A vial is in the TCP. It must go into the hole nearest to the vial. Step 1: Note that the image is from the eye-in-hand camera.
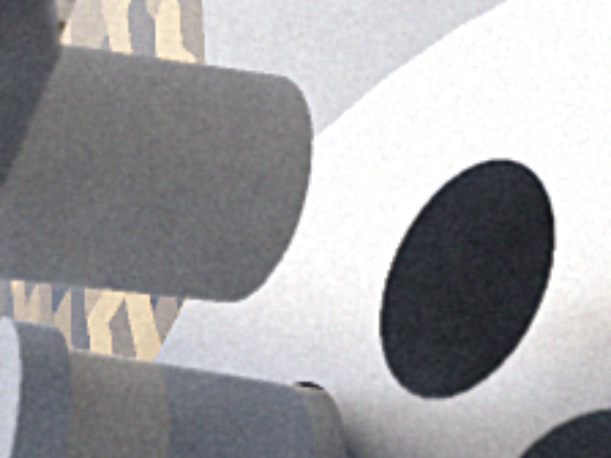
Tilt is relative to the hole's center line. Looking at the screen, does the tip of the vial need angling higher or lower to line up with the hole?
Lower
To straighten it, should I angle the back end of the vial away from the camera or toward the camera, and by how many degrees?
Away from the camera, 3 degrees
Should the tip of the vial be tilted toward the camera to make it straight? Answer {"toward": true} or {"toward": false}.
{"toward": true}
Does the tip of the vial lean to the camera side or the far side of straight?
It leans to the far side, by 3°.
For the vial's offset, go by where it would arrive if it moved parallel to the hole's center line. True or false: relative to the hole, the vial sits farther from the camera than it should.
True
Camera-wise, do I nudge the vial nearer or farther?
nearer
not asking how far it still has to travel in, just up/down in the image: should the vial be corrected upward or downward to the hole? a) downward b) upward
a
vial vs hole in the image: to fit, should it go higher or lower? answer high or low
low
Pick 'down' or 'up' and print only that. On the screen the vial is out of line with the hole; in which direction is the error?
up
